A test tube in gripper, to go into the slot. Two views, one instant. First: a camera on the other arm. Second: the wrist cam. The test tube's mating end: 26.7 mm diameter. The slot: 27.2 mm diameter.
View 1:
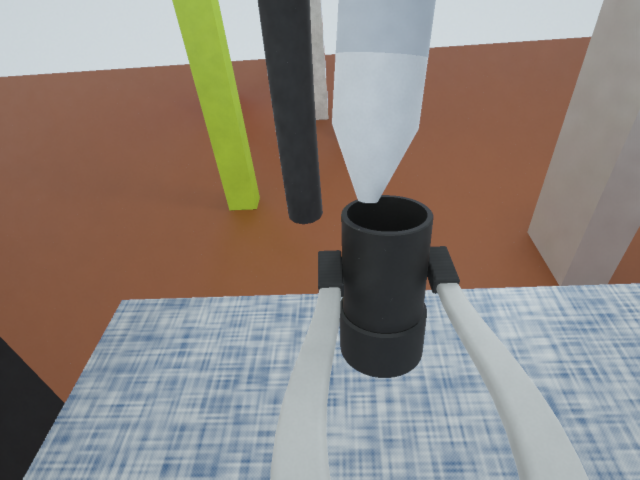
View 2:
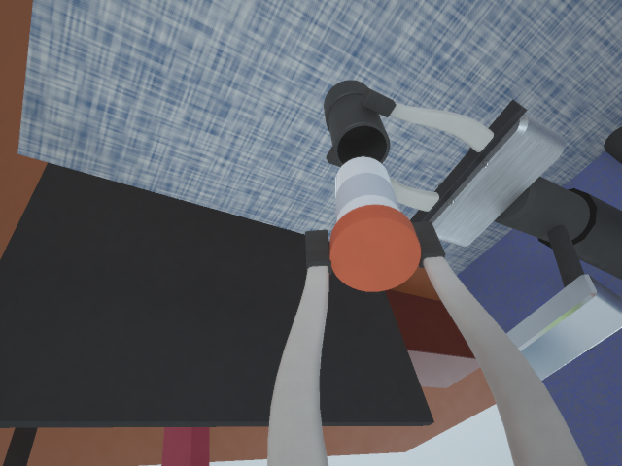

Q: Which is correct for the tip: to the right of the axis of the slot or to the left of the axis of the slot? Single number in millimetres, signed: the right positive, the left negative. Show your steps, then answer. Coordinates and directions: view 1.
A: Tip at (367,200), slot at (386,212)
Gap along the axis ≈ 5.4 mm
Pushed straight in, it lands at (367,214)
Its miss has a component of 18.9 px to the left
Scale that way ≈ 2.96 px/mm
Offset = 18.9 / 2.96 = 6.4 mm
Answer: -6.4
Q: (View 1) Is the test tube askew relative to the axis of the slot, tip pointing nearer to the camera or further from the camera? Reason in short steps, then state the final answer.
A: If it were straight, the test tube would be seen about 66° from end-on
It's seen about 74° from end-on
Its tail end leans 74 - 66 = 8° further from the camera, so its tip points nearer to the camera
Answer: nearer
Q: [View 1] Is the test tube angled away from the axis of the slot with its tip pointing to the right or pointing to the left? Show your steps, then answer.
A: Tip at (367,200)
50 mm back along its center line: (383,31)
If it were straight, that would be at (370,30)
The difference has a component of 12.6 px to the right
At about 3.63 px/mm, that's 12.6 / 3.63 = 3.5 mm
Its tail end leans asin(3.5 / 50) = 4° that way, so its tip points to the left
Answer: left
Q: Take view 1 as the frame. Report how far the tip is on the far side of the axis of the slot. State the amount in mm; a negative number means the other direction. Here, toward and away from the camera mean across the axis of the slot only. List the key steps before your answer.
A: View 1: tip at (367,200), slot at (386,212)
View 2: tip at (358,164), slot at (361,149)
Let g be the gap along the axis, d the offset away from view 1's camera, and s the offset to the right in view 1
s ≈ -6.4 mm
In view 1 it looks 3.9 mm out along the axis: 0.9 g + 0.43 d + 0.01 s = 3.9
In view 2 it looks 7.3 mm out along the axis: 0.49 g - 0.72 d - 0.5 s = 7.3
Solving: g = 5.4 mm, d = -2.0 mm
Answer: -2.0
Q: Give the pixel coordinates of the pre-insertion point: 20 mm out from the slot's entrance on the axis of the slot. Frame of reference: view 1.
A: (389,155)
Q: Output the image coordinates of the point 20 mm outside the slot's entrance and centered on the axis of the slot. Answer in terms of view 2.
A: (367,167)
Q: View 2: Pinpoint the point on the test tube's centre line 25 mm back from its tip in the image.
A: (362,183)
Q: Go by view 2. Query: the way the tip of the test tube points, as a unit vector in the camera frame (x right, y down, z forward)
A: [0.03, -0.53, 0.85]
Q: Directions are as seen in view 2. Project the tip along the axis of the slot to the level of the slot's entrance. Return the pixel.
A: (357,159)
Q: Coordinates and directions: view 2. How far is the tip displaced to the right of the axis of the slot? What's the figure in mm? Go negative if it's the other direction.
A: -4.0
